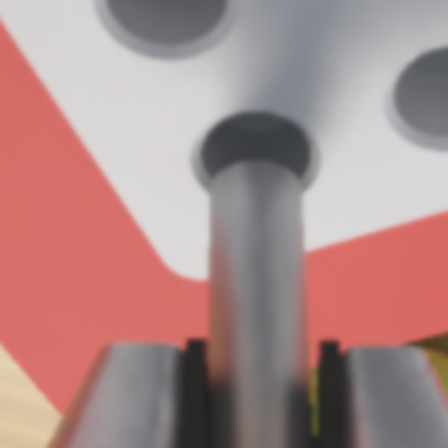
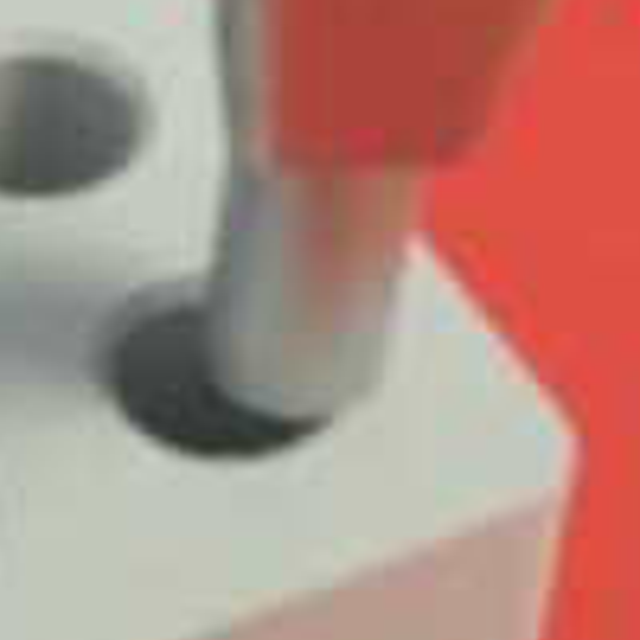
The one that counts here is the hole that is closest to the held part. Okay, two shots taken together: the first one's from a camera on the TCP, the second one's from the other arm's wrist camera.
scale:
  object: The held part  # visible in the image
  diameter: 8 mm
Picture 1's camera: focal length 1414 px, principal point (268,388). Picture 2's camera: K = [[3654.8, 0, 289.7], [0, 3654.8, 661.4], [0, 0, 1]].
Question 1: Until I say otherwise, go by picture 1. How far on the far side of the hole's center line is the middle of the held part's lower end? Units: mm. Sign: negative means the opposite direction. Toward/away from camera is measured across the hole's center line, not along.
2.9

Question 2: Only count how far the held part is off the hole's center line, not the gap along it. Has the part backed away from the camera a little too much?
Yes

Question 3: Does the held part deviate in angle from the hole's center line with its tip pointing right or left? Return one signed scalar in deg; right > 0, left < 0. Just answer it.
-2

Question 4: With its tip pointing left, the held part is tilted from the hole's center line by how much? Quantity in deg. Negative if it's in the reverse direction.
2

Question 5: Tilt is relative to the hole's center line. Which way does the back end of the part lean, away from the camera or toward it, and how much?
Away from the camera, 3 degrees.

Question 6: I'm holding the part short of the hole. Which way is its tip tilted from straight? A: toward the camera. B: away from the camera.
A

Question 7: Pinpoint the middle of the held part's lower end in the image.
(255,194)

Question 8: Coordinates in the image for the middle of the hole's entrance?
(255,161)

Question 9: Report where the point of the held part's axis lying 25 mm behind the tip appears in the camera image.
(260,438)

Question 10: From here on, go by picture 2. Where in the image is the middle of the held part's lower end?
(292,349)

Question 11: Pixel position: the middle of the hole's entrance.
(221,366)

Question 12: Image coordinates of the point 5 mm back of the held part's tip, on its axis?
(307,261)

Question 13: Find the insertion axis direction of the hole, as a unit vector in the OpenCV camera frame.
[-0.07, 0.62, 0.78]

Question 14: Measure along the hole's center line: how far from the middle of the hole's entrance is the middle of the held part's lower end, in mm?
0.8 mm

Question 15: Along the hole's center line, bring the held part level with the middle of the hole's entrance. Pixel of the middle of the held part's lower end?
(290,363)

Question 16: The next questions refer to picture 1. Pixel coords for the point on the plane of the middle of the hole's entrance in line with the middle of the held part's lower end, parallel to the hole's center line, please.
(255,187)

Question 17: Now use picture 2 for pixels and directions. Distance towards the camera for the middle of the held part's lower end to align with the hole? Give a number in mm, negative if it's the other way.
0.5
